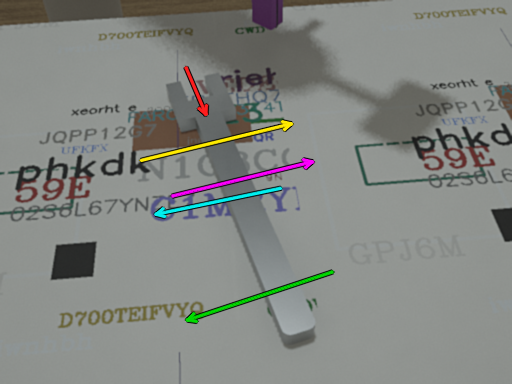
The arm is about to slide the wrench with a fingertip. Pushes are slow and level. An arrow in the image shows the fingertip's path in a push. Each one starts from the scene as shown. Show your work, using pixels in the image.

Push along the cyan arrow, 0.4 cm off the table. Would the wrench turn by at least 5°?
Center of mass: (232, 176)
Path: (280, 188) to (156, 214)
Looking along the push, its line passes 1.7 cm left of the center of mass.
Pushing on the left turns it clockwise.
Answer: Yes.

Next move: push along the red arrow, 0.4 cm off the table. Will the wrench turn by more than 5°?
Center of mass: (232, 176)
Path: (186, 67) to (205, 114)
The line of the push goes through the center of mass.
That leaves almost no lever to turn it.
Answer: No.
